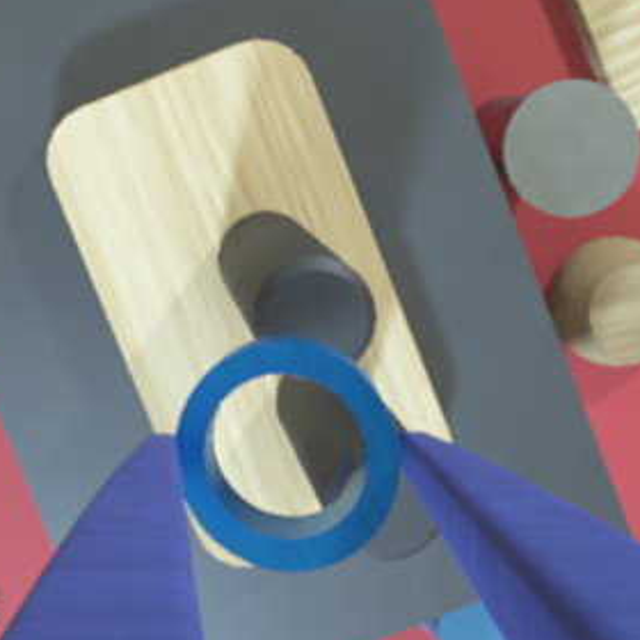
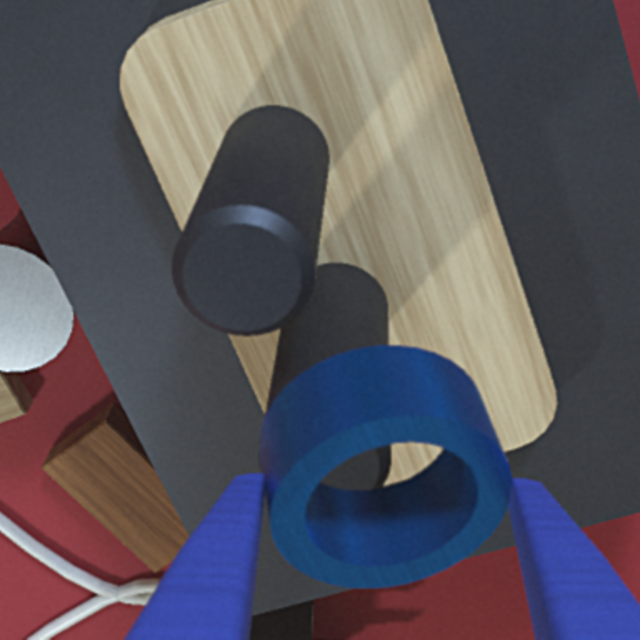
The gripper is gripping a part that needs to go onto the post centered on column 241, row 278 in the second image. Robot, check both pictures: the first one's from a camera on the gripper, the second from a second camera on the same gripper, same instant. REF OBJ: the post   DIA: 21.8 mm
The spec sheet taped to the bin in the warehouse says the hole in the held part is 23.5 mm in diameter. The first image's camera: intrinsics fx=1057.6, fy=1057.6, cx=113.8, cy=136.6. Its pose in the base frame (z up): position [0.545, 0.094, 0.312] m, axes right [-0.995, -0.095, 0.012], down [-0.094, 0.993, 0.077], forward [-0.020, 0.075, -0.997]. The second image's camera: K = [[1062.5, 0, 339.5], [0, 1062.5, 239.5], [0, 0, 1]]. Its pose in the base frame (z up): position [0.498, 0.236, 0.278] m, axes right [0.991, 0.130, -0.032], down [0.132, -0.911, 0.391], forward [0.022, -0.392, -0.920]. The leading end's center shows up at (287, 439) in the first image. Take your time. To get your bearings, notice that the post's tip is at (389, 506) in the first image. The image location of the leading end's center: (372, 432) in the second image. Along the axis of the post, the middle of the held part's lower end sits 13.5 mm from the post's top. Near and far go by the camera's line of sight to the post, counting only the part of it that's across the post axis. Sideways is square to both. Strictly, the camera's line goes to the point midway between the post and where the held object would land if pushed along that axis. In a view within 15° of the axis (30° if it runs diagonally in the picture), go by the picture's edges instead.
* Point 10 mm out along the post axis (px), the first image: (406, 532)
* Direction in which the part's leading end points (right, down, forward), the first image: [0.19, 0.11, 0.98]
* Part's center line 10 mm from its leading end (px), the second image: (386, 484)
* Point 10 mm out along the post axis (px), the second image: (233, 308)
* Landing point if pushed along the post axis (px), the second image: (372, 383)
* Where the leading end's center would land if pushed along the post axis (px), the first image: (274, 411)

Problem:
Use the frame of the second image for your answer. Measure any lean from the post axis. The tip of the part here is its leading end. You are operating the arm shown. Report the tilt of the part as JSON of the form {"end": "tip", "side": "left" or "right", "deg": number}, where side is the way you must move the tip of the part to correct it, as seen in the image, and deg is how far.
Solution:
{"end": "tip", "side": "right", "deg": 12}

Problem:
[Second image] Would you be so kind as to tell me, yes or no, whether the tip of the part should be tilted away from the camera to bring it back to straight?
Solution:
Yes

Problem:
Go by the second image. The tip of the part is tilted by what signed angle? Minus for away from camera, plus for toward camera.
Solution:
+10°

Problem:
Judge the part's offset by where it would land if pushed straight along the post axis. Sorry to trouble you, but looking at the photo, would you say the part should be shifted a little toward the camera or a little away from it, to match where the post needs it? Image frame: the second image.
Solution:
toward

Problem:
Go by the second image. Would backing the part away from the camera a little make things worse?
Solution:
Yes

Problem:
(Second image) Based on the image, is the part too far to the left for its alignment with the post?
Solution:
No

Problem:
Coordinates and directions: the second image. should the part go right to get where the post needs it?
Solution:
no
